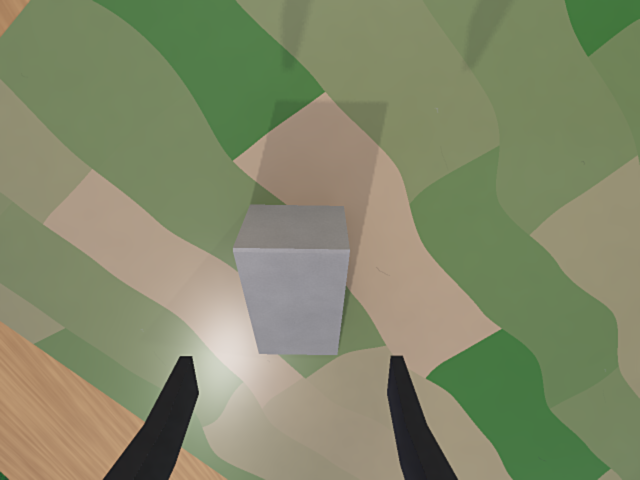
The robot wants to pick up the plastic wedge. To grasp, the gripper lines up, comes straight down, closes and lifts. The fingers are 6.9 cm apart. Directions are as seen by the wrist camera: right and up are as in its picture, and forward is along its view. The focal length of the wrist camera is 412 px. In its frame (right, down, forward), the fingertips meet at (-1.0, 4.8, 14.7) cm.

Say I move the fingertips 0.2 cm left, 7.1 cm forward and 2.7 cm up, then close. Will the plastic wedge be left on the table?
No
